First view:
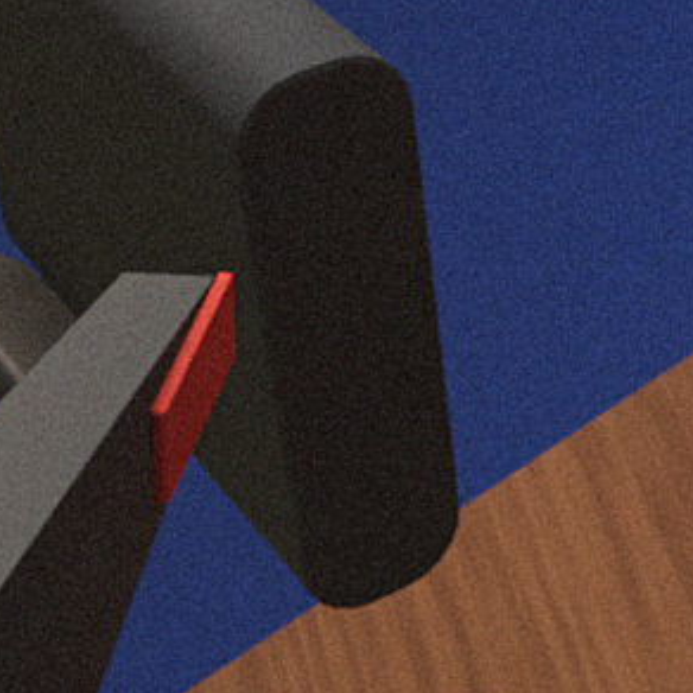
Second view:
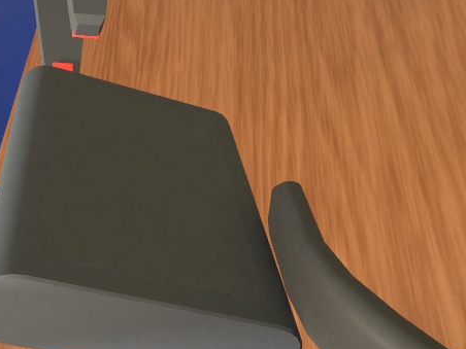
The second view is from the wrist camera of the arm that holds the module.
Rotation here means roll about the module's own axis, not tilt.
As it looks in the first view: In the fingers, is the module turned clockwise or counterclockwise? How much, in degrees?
18 degrees counterclockwise

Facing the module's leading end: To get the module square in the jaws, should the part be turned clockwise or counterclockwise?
clockwise
